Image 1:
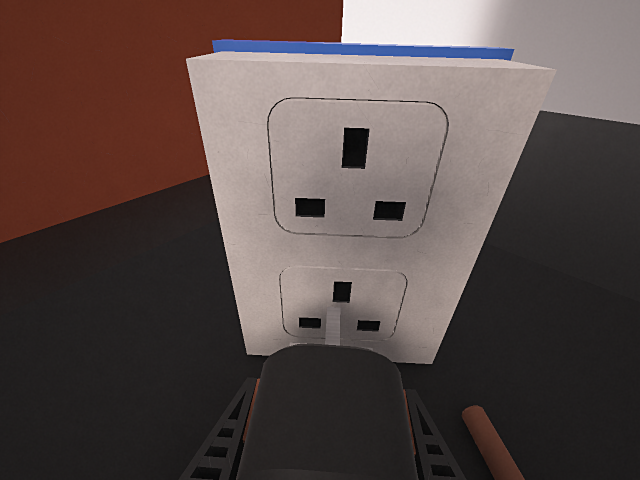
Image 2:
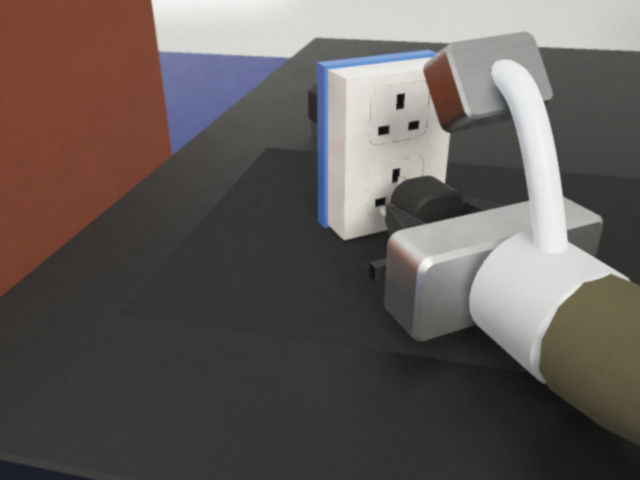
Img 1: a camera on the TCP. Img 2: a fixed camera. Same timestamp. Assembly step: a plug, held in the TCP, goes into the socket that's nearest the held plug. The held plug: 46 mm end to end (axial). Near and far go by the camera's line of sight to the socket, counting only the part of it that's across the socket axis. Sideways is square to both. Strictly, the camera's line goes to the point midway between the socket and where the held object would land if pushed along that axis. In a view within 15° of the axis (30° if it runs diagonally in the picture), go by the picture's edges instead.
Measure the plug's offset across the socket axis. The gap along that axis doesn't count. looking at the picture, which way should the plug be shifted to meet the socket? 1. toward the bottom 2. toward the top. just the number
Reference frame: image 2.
2
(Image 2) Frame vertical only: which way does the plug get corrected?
Toward the top
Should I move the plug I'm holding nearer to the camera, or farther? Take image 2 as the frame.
I should move it farther.
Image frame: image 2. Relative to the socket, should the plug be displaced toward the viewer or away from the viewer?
Away from the viewer
